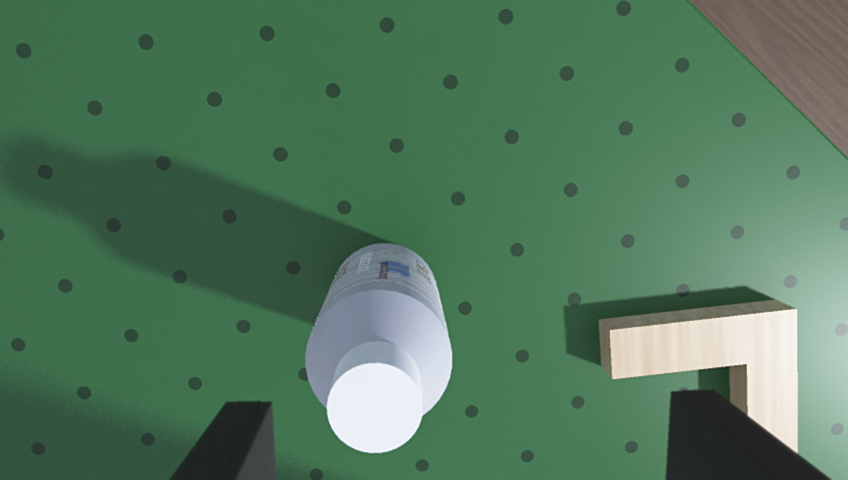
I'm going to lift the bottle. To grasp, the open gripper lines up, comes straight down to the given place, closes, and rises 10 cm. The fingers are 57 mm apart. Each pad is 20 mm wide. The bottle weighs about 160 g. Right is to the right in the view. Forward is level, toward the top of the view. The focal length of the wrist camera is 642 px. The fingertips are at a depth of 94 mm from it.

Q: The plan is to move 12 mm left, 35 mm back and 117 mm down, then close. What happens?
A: It's held firmly, and lifts cleanly.
